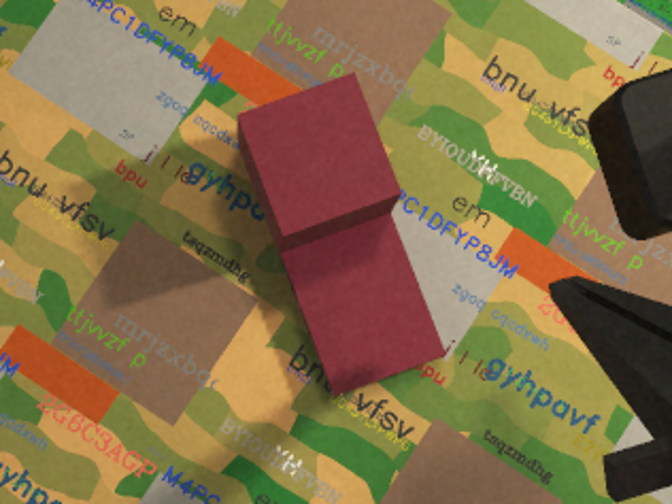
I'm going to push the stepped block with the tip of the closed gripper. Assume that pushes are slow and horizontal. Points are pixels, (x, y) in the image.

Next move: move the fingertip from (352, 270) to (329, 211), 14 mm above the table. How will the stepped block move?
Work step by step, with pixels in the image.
In the image, it goes mostly up.
The center of mass is at (326, 199).
The push's line passes through the center of mass.
Pushing up, through the center of mass, slides it with almost no turn.
Answer: It slides along with almost no turn.
